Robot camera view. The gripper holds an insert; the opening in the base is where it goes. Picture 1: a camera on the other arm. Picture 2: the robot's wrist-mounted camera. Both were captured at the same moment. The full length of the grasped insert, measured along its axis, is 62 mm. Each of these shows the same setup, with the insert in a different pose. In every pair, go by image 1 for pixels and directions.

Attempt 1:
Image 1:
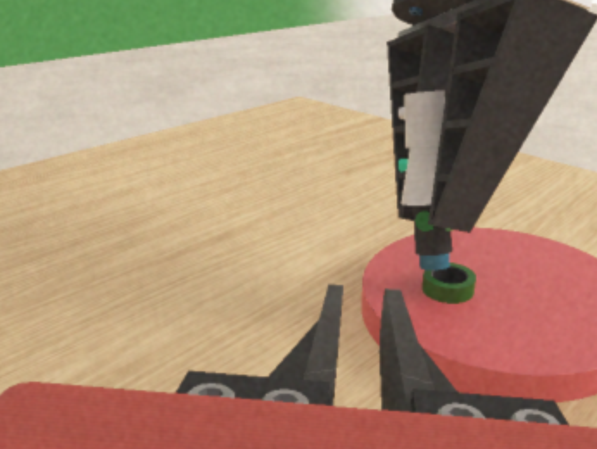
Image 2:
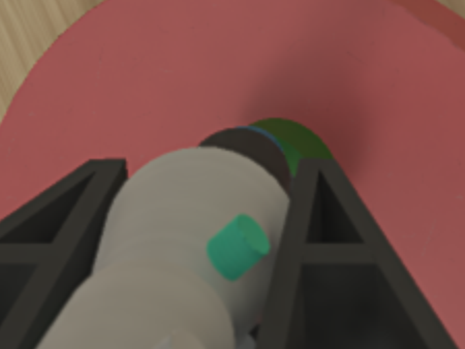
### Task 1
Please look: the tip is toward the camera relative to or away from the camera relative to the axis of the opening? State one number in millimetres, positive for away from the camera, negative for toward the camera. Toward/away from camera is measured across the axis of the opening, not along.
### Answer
-3.2
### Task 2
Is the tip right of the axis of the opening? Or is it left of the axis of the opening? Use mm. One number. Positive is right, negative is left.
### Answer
-5.8
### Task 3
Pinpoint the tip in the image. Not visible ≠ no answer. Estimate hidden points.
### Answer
(434,267)

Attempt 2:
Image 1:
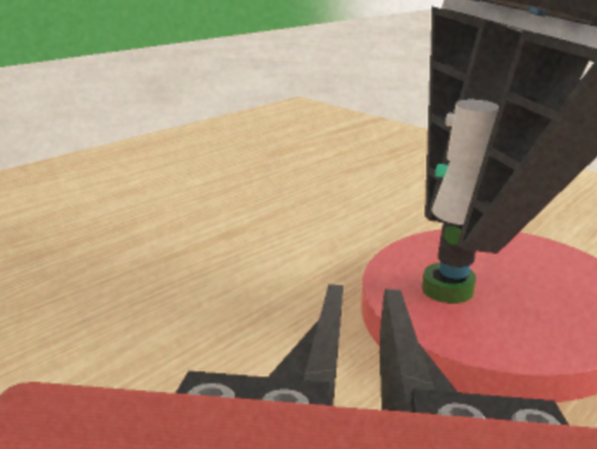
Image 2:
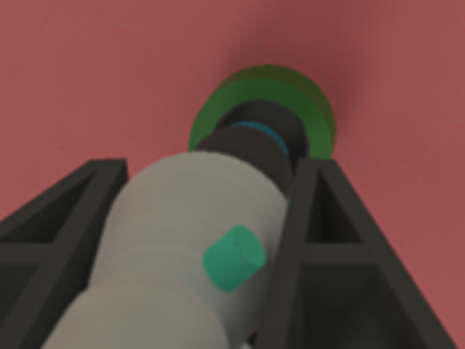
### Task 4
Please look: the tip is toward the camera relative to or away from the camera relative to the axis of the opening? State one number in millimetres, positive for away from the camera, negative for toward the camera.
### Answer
-0.5
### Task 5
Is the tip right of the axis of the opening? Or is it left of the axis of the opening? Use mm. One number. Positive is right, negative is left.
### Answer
1.4
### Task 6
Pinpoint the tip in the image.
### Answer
(454,271)
